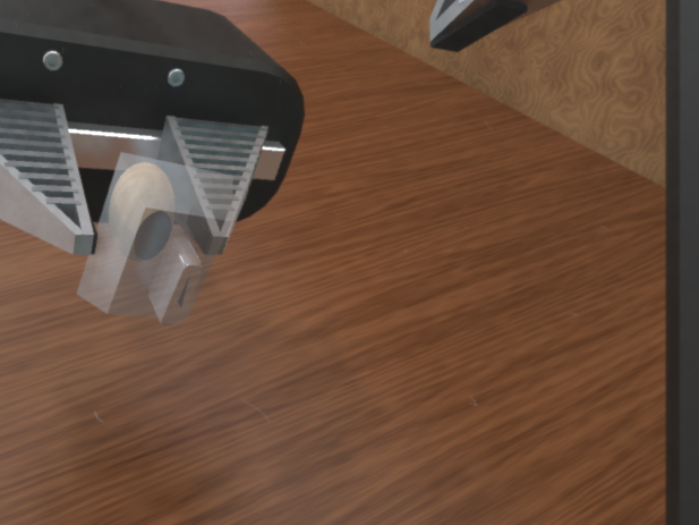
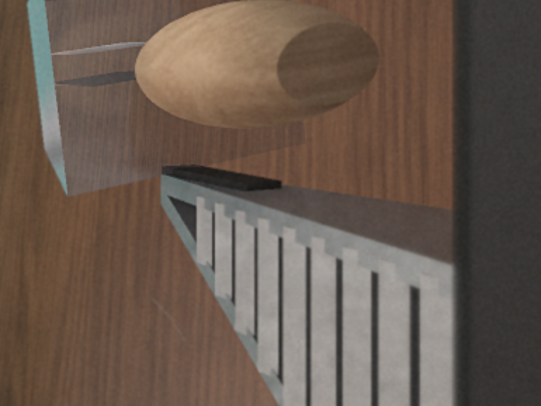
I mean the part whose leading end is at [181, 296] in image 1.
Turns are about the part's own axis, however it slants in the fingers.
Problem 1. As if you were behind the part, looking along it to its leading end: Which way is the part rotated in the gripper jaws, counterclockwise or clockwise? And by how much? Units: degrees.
Counterclockwise, 8 degrees
